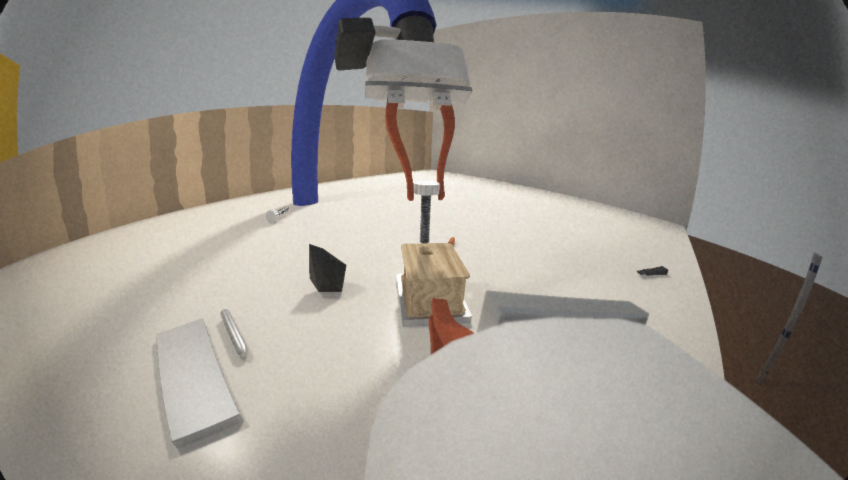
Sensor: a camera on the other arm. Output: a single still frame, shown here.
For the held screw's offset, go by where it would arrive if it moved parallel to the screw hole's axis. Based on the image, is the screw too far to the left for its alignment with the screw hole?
Yes

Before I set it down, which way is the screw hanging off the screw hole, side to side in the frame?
Left

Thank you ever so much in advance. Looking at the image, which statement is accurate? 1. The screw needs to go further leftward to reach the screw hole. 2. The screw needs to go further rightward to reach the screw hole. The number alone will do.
2

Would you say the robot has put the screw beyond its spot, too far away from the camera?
Yes
